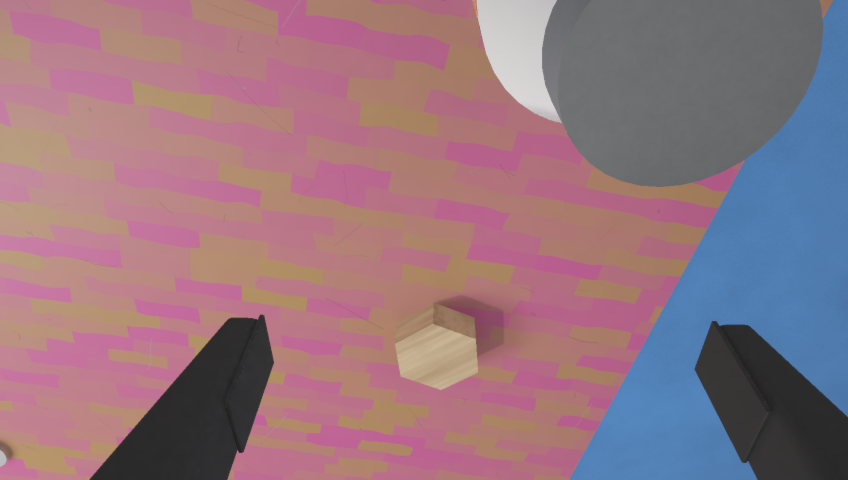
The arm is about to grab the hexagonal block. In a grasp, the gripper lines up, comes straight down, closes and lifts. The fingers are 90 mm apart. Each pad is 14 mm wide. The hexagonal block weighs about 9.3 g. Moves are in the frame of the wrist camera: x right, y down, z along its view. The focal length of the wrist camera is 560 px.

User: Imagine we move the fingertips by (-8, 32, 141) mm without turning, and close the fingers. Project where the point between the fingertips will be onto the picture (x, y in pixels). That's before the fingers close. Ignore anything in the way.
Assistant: (434, 355)

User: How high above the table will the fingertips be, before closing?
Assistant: 8 mm

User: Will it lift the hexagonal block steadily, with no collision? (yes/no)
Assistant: yes
